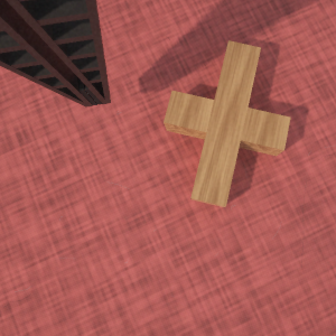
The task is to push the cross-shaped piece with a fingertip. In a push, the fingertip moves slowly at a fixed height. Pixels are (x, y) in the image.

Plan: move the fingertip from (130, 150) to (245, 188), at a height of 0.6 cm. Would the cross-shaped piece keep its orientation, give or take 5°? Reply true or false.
false
